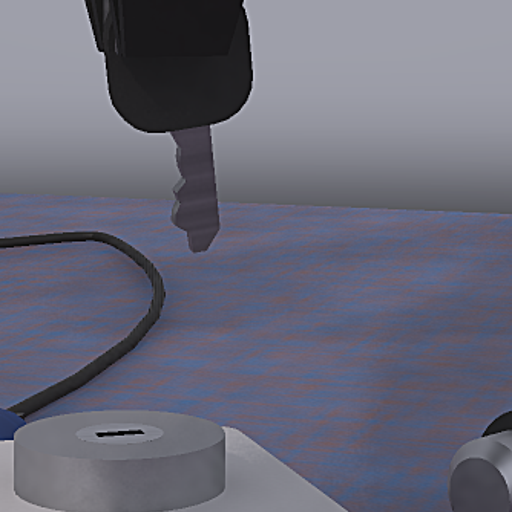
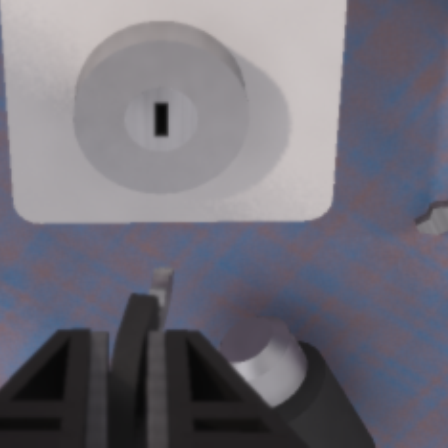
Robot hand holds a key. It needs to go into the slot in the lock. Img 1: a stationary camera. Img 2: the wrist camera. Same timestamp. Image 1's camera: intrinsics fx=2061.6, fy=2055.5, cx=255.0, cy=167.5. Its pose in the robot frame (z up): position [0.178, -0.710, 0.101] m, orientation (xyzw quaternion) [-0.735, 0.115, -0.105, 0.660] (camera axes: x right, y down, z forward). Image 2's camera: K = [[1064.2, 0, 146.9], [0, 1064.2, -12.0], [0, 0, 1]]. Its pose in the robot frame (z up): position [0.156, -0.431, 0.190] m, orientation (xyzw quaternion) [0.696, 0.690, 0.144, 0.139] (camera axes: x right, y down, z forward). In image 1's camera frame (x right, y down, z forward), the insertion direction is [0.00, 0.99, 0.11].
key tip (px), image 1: [197, 249]
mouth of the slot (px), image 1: [119, 433]
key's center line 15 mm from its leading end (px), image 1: [187, 150]
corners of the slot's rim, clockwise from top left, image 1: [94, 433], [140, 430], [145, 434], [98, 437]
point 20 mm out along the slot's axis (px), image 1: [119, 296]
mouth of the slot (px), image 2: [161, 119]
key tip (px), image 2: [166, 273]
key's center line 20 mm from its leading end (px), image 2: [145, 347]
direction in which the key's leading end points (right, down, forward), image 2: [0.16, -0.25, 0.96]
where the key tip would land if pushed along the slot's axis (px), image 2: [162, 178]
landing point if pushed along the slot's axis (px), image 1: [198, 427]
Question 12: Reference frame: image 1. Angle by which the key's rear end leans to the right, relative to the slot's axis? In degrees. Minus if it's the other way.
-5.6
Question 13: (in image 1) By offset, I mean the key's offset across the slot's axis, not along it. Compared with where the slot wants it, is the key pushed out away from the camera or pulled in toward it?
Pushed out
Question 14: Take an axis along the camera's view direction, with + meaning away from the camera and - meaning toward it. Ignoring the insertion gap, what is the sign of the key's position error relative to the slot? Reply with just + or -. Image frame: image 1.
+
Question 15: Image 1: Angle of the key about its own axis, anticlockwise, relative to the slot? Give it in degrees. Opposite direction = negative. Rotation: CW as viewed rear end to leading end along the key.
-1.3
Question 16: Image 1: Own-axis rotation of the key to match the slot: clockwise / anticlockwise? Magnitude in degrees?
1.3° anticlockwise
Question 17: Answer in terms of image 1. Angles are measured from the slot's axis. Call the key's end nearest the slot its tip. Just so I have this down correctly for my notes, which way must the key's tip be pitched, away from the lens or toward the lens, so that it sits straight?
Toward
